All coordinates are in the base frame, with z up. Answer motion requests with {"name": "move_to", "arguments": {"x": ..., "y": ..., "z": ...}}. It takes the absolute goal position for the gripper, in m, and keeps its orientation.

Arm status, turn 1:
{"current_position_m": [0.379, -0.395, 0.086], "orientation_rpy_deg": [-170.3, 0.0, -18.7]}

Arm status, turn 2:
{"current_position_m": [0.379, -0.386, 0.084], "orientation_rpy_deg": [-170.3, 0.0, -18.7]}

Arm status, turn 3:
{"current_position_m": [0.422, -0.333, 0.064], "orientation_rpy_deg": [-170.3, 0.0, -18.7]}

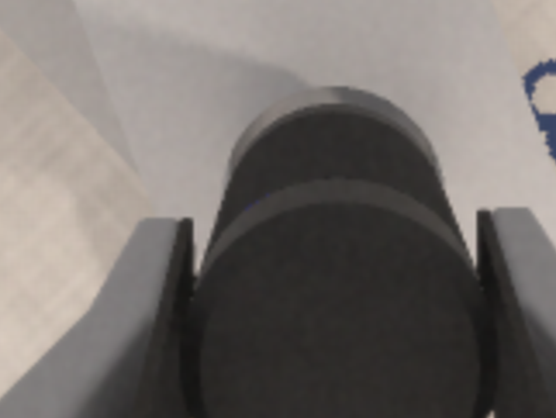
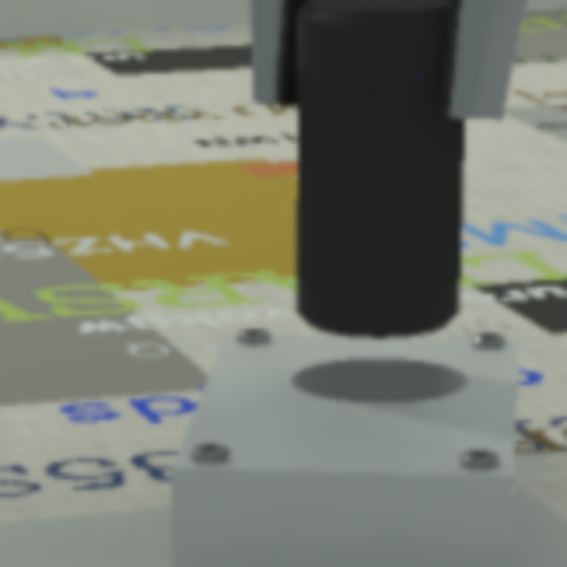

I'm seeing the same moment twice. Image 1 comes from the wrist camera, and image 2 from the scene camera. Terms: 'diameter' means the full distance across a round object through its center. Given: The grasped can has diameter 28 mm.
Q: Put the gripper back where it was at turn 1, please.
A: {"name": "move_to", "arguments": {"x": 0.379, "y": -0.395, "z": 0.086}}
